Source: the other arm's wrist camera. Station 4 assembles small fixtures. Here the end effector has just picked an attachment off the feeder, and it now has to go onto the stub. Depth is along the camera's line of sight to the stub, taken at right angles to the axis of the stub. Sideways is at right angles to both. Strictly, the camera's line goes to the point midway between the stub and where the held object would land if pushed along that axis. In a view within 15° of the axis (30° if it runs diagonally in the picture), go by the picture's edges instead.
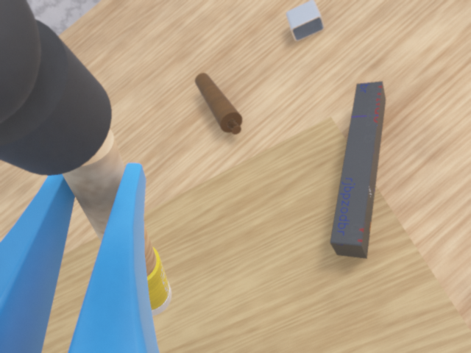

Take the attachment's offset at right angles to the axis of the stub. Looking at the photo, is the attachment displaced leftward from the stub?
Yes

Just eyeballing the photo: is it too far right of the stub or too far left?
It's too far left.

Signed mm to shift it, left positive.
-3 mm

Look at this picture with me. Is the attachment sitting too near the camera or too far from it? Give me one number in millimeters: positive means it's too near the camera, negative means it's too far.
+5 mm

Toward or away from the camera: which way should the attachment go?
Away from the camera

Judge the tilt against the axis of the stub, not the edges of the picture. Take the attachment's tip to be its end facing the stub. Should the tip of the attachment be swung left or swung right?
It should be swung left.

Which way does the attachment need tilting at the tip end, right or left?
Left

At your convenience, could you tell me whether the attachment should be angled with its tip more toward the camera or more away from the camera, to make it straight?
Toward
